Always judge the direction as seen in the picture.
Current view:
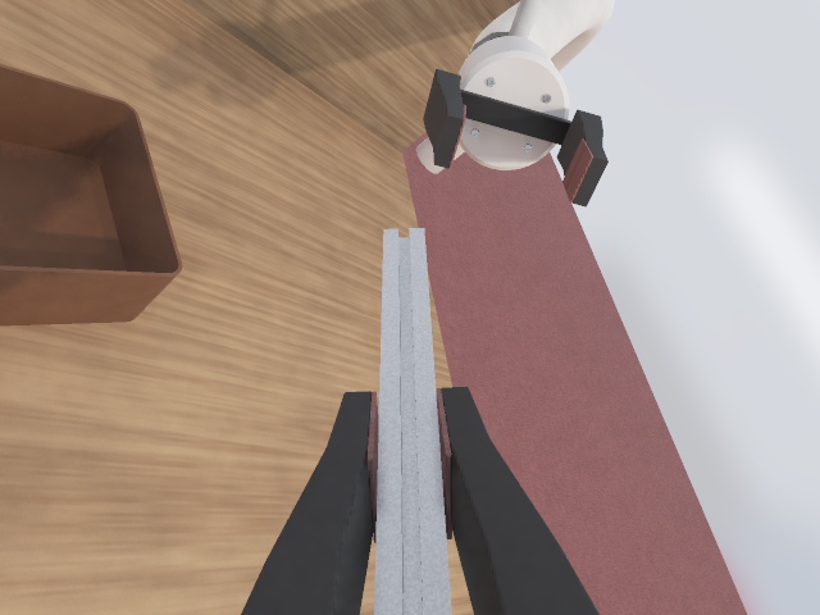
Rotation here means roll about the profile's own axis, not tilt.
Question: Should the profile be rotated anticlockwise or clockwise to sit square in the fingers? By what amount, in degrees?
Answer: 0°
